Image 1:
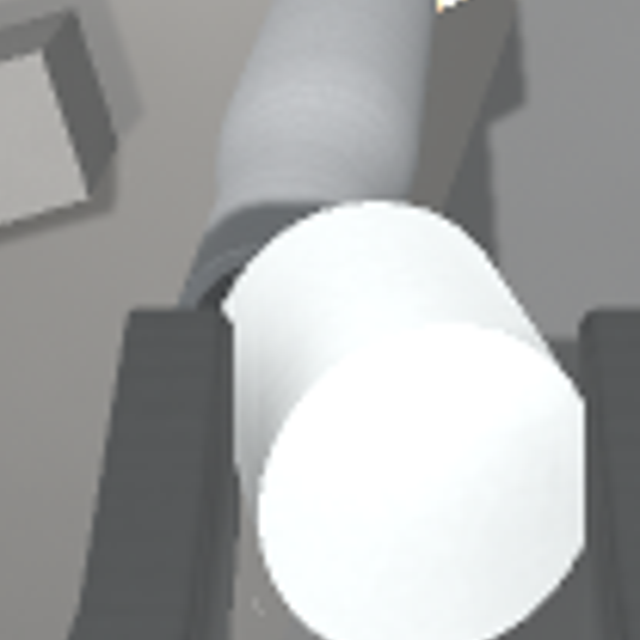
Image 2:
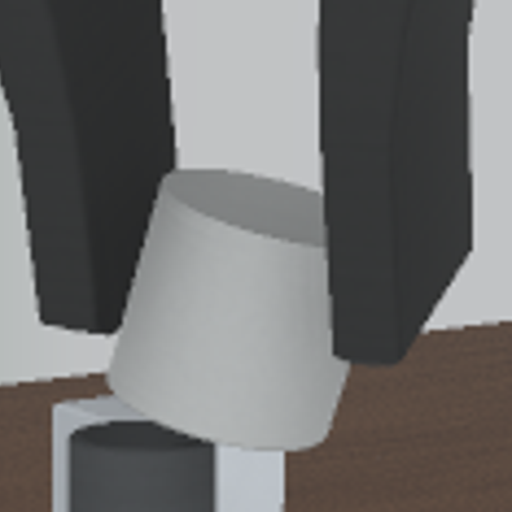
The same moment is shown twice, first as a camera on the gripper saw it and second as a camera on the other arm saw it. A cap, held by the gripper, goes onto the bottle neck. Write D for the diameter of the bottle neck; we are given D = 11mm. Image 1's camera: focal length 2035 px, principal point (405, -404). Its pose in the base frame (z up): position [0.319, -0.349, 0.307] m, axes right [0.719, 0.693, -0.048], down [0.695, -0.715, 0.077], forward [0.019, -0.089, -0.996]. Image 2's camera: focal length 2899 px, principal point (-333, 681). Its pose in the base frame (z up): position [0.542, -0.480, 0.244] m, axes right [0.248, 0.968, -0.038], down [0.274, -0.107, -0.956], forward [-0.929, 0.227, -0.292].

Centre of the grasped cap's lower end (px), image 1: (362, 345)
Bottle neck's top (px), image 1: (268, 340)
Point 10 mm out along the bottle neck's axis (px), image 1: (245, 427)
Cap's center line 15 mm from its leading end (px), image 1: (429, 488)
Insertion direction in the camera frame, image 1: [0.05, -0.08, 1.00]
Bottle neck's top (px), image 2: (142, 434)
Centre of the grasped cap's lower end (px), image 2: (215, 406)
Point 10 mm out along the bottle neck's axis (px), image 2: (143, 302)
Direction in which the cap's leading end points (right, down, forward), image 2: [-0.19, 0.88, 0.44]
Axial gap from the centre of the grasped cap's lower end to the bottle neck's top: 2.4 mm
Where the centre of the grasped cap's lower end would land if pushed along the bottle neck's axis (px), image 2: (215, 437)
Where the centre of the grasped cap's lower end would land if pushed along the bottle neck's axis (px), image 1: (365, 327)

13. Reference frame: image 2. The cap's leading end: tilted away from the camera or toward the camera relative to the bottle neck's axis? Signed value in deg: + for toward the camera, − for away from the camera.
-7

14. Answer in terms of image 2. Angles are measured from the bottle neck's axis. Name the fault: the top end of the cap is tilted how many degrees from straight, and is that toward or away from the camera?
7 degrees toward the camera

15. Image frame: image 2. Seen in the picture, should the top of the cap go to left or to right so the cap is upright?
left

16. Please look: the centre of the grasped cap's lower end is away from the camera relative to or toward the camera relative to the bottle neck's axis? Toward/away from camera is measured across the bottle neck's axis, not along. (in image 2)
Toward
